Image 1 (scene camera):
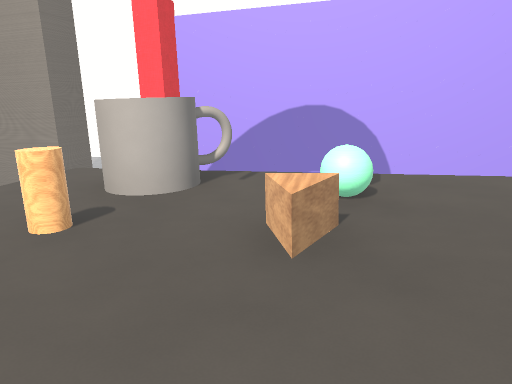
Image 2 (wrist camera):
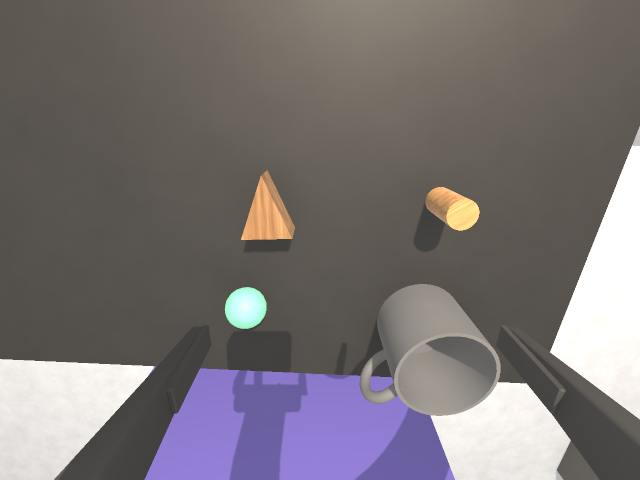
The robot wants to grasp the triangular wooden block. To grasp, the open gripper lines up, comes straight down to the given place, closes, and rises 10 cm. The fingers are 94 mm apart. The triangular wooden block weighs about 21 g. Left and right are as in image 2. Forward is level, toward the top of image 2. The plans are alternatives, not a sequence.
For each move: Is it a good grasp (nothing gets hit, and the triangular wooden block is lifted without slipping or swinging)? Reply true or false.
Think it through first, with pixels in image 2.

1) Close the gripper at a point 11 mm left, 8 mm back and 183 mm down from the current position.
Open fingertips: (267, 211) and (372, 212)
Their height above the table: 5 mm
Way in: a finger hits the triangular wooden block at (261, 224).
Answer: false

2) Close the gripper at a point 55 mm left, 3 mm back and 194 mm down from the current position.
Open fingertips: (220, 204) and (322, 204)
Their height above the table: -6 mm
Way in: a finger hits the table at (323, 210).
Answer: false

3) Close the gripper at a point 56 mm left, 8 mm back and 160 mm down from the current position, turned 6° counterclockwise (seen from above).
Open fingertips: (208, 224) and (321, 213)
Their height above the table: 28 mm
Way in: clear.
The fingers overlap it by 3 mm from their tips.
Width at the pads: 32 mm
Once gripped, the pads press on it about 20° from head-on.
Weight: about 21 g
Center of mass: (267, 214), 1 mm horizontally from the middle of where it's gripped
The pads can hold that.
Answer: true

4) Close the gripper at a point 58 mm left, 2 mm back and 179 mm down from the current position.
Open fingertips: (212, 206) and (319, 206)
Their height above the table: 9 mm
Way in: clear.
The fingers overlap it by 22 mm from their tips.
Width at the pads: 26 mm
Once gripped, the pads press on it about 20° from head-on.
Weight: about 21 g
Center of mass: (267, 214), 5 mm horizontally from the middle of where it's gripped
The pads can hold that.
Answer: true

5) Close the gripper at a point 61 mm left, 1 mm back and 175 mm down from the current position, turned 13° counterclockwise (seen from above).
Open fingertips: (210, 217) and (315, 194)
Their height above the table: 13 mm
Way in: clear.
The fingers overlap it by 18 mm from their tips.
Width at the pads: 26 mm
Once gripped, the pads press on it about 20° from head-on.
Weight: about 21 g
Center of mass: (267, 214), 7 mm horizontally from the middle of where it's gripped
The pads can hold that.
Answer: true

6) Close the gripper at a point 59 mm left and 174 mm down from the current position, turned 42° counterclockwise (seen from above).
Open fingertips: (226, 240) and (303, 168)
Their height above the table: 14 mm
Way in: clear.
The fingers overlap it by 17 mm from their tips.
Width at the pads: 21 mm
Once gripped, the pads press on it about 20° from head-on.
Weight: about 21 g
Center of mass: (267, 214), 8 mm horizontally from the middle of where it's gripped
The pads can hold that.
Answer: true
